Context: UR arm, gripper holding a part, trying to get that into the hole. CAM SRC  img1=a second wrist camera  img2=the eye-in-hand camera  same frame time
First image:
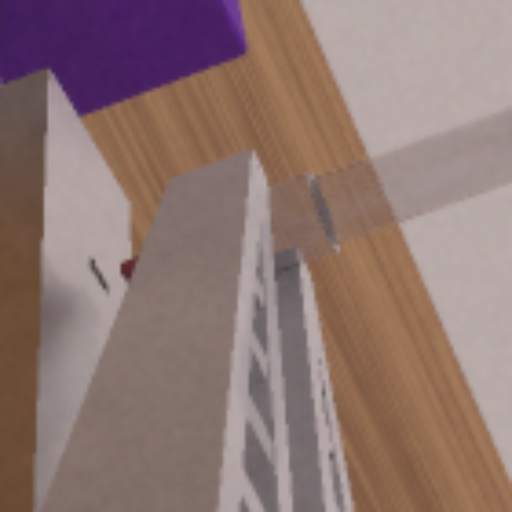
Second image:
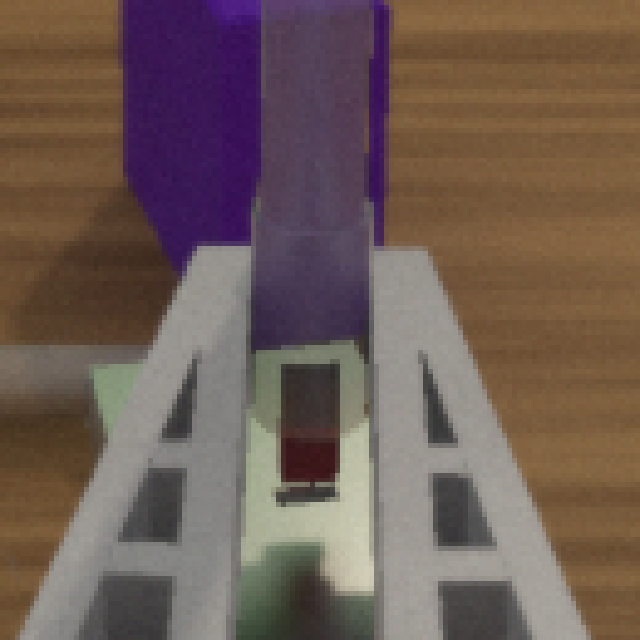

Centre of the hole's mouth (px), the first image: (100, 276)
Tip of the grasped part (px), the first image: (128, 281)
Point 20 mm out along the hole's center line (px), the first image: (290, 207)
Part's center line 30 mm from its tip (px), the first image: (423, 176)
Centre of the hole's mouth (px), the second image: (306, 494)
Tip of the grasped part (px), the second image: (308, 478)
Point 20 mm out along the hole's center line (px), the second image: (311, 233)
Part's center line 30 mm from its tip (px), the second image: (315, 65)
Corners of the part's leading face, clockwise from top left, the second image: (278, 474), (335, 471), (338, 482), (281, 485)
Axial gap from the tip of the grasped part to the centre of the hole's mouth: 3.2 mm
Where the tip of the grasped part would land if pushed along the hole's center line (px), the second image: (307, 519)
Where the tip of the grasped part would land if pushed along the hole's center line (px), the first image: (97, 292)

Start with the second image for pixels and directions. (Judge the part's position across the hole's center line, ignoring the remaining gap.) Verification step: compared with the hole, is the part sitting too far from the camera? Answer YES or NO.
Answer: NO

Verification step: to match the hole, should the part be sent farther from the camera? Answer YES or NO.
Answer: YES

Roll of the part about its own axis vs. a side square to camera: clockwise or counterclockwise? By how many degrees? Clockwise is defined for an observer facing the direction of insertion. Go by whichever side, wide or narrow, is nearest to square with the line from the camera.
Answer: Unclear from this view: probably between 0° and 36° counterclockwise. A closer look or another angle would help.

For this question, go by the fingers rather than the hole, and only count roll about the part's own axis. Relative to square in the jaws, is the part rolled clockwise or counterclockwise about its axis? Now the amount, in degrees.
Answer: Hard to tell from this view: probably between 8° clockwise and 28° counterclockwise. I'd look again from closer, or from another side.

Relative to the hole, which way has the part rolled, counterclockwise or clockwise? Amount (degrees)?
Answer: Unclear from this view: probably between 37° clockwise and 1° clockwise. I'd look again from closer, or from another side.

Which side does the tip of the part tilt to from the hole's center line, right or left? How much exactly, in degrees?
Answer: 0°

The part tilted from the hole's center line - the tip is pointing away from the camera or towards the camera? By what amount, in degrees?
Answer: 0°

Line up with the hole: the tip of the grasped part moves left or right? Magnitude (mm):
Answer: Left, 0.1 mm
